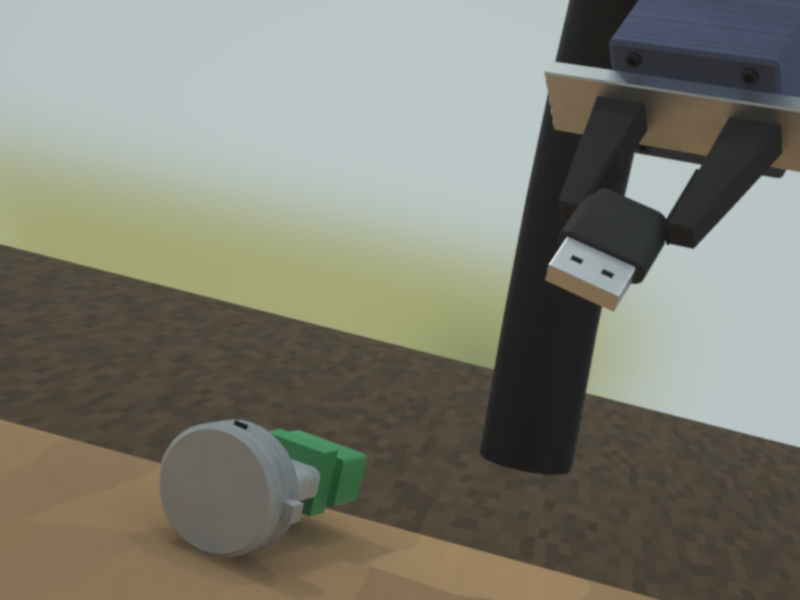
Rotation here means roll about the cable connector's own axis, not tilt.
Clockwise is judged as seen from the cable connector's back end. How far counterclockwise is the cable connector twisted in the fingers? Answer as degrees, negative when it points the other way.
17

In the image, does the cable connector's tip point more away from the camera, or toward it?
Toward
